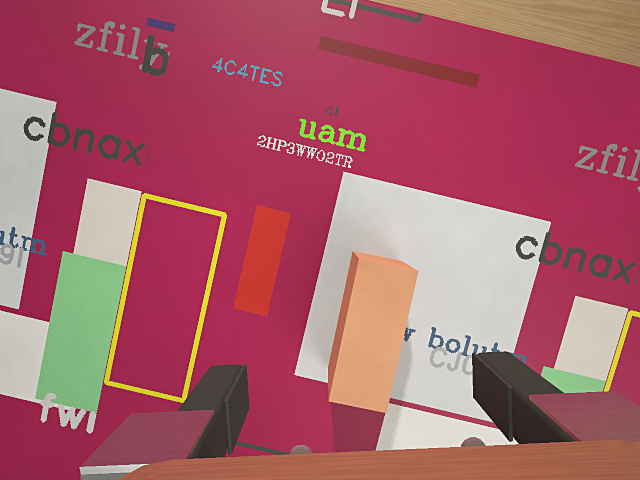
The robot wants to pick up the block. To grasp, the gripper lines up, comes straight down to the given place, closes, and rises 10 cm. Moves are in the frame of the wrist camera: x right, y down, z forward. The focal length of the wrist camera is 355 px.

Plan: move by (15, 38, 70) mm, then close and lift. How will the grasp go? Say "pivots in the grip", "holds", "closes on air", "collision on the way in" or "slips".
slips

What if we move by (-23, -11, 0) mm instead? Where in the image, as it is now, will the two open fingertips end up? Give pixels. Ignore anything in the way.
(184, 356) and (408, 345)

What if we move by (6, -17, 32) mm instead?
(275, 319) and (455, 310)

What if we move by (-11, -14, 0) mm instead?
(219, 347) and (442, 336)

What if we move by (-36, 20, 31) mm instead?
(183, 401) and (363, 392)

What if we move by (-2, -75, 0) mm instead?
(243, 182) and (467, 169)

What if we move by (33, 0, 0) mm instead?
(337, 385) and (562, 375)

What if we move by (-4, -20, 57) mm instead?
(261, 304) and (417, 296)
